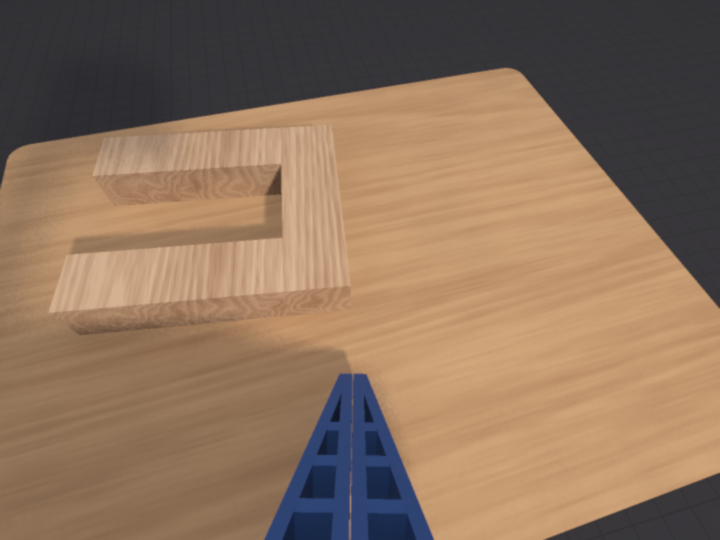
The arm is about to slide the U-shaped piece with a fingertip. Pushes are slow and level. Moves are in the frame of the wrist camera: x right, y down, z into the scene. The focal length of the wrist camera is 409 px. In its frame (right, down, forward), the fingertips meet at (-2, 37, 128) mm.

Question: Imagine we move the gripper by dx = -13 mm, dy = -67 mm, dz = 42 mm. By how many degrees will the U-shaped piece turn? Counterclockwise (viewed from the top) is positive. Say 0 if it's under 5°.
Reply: 33

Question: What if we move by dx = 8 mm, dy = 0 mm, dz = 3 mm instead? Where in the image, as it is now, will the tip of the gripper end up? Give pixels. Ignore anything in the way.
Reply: (378, 384)
